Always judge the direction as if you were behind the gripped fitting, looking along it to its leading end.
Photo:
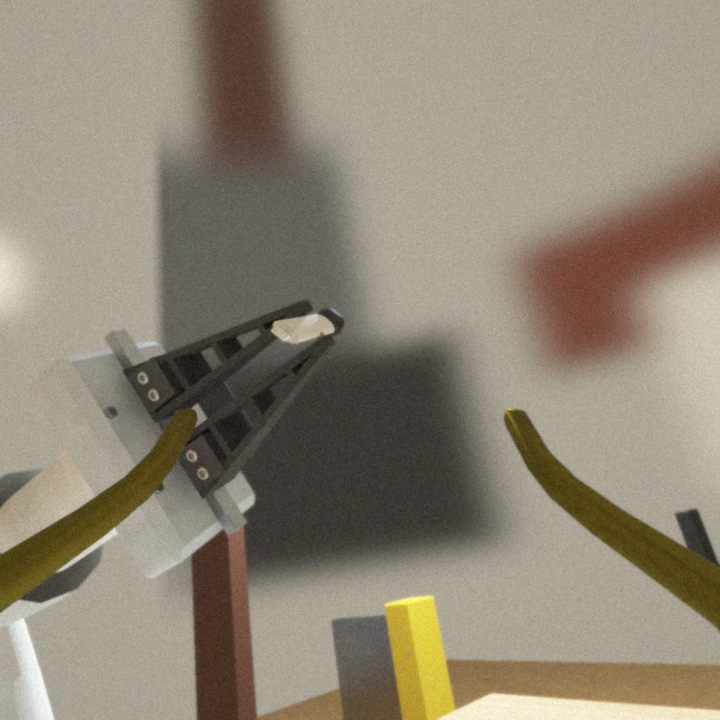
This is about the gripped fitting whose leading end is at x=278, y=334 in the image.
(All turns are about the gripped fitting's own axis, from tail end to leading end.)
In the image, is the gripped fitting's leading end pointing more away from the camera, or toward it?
toward

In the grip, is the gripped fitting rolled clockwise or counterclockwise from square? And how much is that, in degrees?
clockwise, 20 deg

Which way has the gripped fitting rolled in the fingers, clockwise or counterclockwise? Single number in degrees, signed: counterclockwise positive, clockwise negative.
-20
